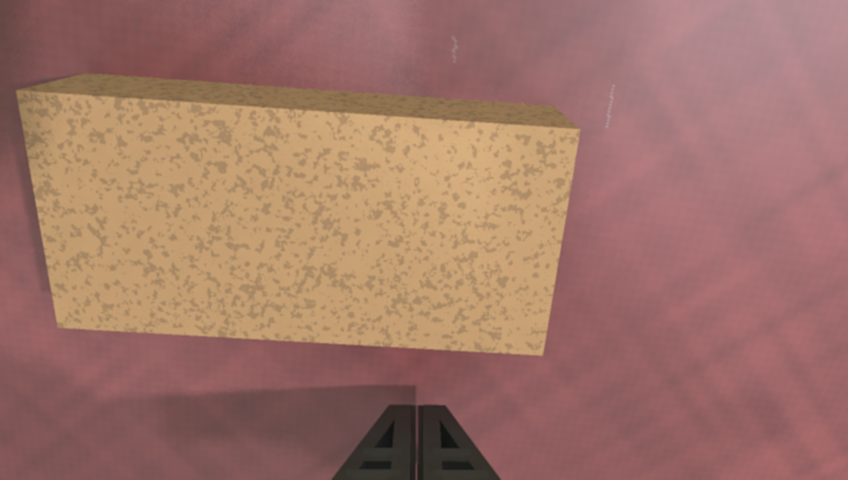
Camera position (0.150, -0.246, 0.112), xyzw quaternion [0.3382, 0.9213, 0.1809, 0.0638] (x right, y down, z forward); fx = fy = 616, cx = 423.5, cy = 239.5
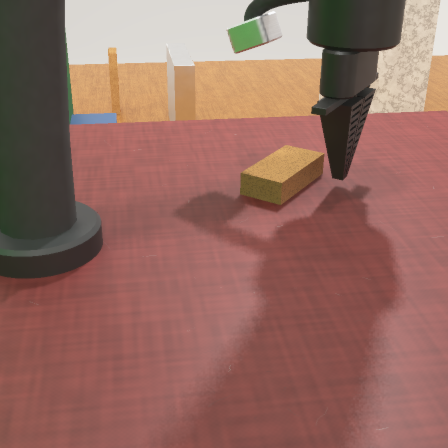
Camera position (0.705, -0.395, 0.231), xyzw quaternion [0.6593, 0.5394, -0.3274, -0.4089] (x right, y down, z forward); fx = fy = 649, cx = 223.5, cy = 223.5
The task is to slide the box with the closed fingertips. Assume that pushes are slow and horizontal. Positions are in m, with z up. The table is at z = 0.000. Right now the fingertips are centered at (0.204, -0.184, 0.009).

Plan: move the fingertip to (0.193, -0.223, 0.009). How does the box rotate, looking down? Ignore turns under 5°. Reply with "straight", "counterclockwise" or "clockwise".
straight
